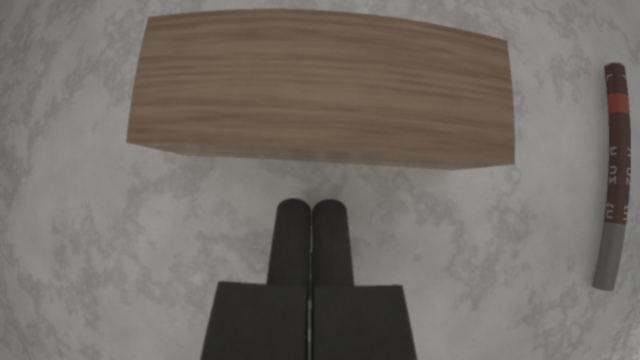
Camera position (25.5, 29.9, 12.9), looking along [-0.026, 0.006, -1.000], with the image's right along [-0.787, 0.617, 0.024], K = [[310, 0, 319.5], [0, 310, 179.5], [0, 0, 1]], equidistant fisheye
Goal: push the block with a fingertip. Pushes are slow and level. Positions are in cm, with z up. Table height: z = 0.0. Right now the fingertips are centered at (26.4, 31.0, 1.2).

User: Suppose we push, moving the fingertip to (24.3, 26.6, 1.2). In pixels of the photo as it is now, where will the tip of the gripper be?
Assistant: (283, 98)

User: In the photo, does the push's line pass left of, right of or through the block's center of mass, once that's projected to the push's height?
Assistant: Left of it

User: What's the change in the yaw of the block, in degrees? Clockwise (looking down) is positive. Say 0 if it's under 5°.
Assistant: 21

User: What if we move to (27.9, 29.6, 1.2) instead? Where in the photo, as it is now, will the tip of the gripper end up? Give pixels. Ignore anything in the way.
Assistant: (256, 215)

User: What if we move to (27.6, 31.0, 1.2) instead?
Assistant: (286, 239)

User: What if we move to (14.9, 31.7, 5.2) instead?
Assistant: (571, 43)
